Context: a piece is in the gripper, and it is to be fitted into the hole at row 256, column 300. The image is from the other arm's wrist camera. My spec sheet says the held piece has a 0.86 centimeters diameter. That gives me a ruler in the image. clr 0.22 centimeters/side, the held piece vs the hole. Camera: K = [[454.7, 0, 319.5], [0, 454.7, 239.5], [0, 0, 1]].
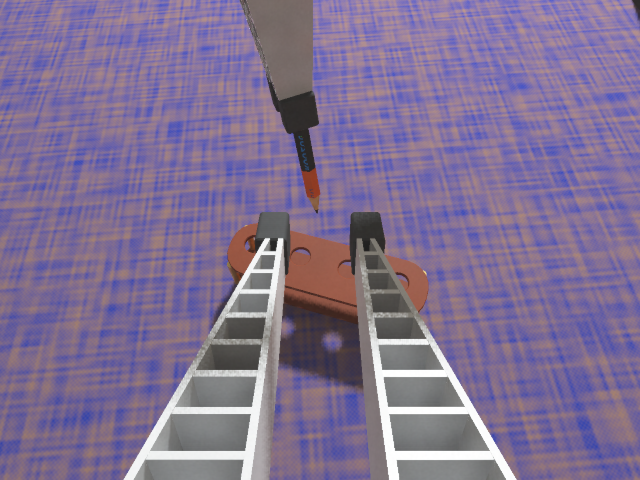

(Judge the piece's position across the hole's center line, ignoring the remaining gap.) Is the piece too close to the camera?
No.
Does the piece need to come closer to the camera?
Yes.
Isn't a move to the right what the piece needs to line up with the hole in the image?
No
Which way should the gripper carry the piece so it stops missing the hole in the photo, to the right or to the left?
It should carry it to the left.
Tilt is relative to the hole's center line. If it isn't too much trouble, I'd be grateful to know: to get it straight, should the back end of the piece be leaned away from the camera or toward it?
Toward
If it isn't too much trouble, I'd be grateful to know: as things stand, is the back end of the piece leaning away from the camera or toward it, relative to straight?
Away
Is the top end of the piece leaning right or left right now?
Left
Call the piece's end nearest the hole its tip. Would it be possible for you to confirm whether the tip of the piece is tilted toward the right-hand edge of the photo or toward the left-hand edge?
It is tilted toward the right-hand edge.
